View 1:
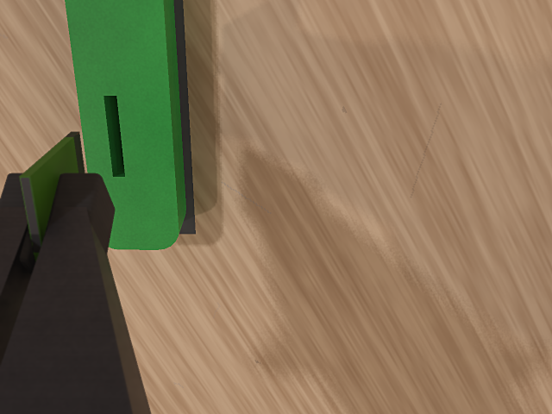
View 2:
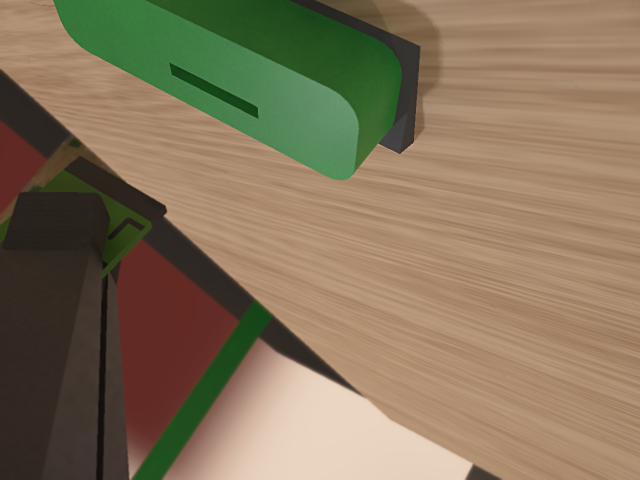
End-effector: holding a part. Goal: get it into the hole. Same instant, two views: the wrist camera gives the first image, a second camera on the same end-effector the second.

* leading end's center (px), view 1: (81, 176)
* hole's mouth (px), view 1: (114, 137)
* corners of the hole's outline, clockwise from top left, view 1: (103, 95), (116, 95), (125, 177), (112, 176)
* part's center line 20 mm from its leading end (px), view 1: (54, 208)
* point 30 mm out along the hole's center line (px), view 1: (85, 170)
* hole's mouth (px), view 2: (213, 90)
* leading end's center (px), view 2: (123, 182)
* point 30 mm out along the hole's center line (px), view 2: (125, 173)
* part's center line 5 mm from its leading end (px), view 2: (106, 198)
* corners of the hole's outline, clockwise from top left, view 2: (169, 62), (257, 106), (258, 119), (171, 74)
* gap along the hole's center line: 31.9 mm
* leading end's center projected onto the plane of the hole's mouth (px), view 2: (216, 93)
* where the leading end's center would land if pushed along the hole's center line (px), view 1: (113, 140)
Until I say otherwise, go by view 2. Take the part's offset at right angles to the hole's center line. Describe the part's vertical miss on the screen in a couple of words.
Too far down
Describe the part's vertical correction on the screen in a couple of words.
Move it up
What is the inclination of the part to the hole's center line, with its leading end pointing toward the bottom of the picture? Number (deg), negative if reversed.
0
